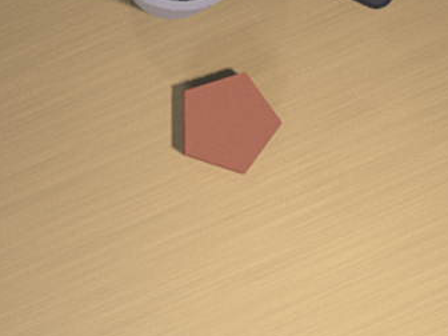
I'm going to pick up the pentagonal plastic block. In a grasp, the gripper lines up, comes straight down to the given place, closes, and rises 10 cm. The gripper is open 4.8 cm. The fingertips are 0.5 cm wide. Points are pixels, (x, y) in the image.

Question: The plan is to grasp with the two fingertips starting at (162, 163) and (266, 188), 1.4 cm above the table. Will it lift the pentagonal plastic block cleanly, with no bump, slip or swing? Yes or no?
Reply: No
